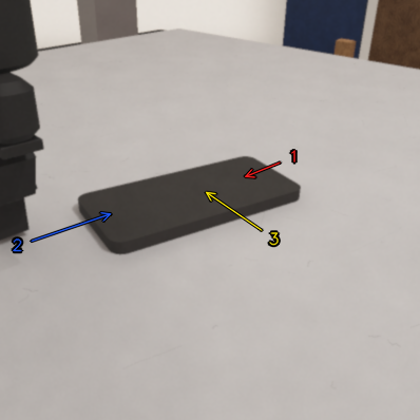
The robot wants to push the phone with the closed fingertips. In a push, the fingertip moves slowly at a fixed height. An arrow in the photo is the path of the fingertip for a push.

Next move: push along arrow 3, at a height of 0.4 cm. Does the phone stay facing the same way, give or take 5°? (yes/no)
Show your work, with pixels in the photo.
The push goes from (261, 230) to (206, 192).
In the photo, it goes mostly left.
The center of mass is at (193, 197).
The push's line passes above the center of mass.
Pushing left, above the center of mass, turns it counterclockwise.
Answer: no
